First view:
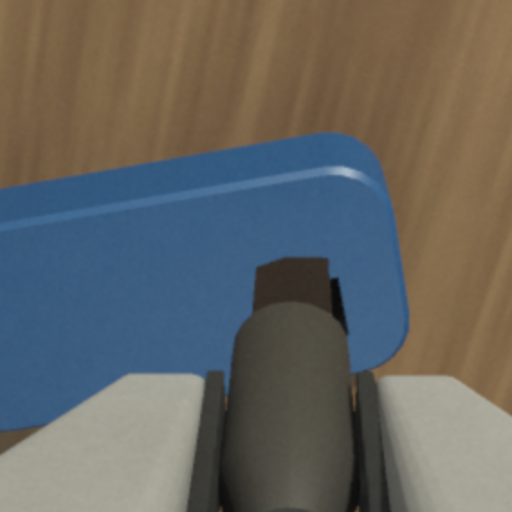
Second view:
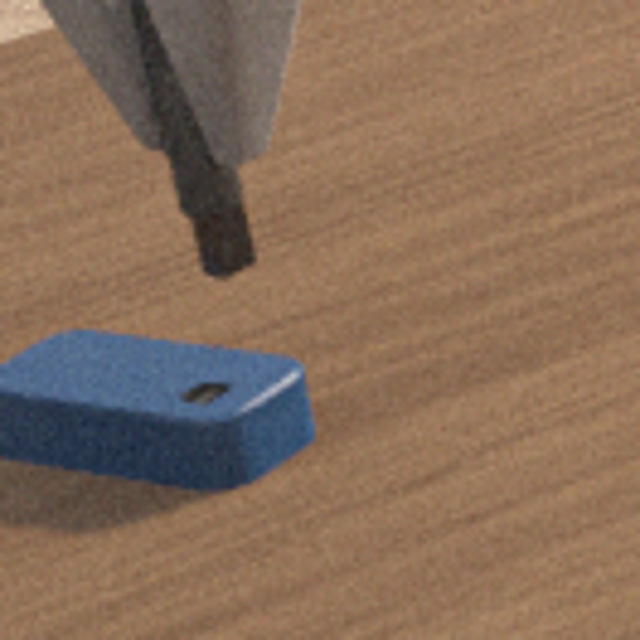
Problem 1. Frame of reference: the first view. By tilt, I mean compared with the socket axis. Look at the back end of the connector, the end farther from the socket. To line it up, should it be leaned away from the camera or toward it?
Toward it
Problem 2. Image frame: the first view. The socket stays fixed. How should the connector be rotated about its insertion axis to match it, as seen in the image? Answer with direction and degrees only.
counterclockwise 11 degrees
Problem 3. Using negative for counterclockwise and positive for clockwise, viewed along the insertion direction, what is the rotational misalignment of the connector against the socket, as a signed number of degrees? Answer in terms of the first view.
+11°
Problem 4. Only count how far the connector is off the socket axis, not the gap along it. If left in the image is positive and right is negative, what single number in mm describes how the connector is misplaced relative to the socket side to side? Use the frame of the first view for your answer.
+2.4 mm
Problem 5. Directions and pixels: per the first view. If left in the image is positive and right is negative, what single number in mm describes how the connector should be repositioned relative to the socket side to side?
-2.4 mm
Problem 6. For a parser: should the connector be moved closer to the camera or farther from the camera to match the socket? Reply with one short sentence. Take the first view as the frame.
It should be moved farther from the camera.
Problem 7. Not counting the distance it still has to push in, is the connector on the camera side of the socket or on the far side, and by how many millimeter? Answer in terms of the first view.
On the camera side, 12.4 mm.
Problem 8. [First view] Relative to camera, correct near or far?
Far
